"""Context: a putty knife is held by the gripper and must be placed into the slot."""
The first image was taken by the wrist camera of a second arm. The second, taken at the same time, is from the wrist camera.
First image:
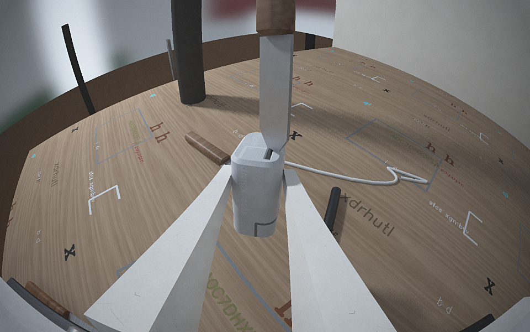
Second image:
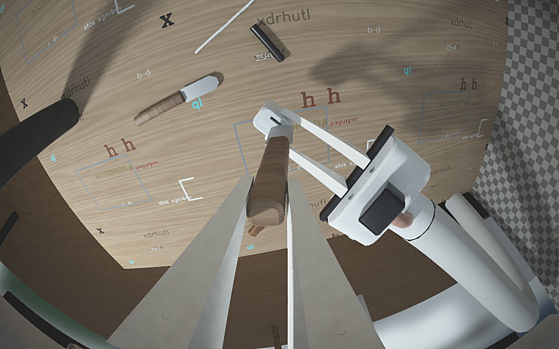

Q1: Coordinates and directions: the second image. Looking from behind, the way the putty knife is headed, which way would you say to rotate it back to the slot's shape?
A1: Clockwise.
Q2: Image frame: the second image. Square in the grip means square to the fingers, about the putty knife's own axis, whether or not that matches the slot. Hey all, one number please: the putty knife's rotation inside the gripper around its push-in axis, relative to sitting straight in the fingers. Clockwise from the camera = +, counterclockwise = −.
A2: -11.2°
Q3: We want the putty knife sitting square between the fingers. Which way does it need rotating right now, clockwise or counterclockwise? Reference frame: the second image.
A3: It needs rotating clockwise, by 11.2°.
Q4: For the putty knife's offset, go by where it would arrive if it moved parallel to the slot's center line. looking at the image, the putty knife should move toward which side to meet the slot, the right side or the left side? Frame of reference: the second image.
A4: the left side
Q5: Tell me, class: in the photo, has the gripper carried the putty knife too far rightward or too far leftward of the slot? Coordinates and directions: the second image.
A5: It has carried it too far rightward.
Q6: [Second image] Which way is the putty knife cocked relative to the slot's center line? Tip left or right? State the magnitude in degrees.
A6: right, 1.5 deg
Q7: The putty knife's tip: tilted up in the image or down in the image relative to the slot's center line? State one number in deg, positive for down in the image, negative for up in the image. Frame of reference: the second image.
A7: -1.2
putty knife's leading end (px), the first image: (272, 149)
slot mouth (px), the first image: (270, 149)
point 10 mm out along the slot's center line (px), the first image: (271, 129)
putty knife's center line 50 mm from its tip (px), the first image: (275, 38)
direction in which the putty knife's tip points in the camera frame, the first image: [-0.01, 0.88, 0.47]
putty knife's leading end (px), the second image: (282, 125)
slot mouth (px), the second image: (279, 124)
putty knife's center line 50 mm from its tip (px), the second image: (278, 143)
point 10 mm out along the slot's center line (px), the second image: (279, 127)
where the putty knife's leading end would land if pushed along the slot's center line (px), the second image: (282, 124)
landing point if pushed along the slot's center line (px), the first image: (272, 151)
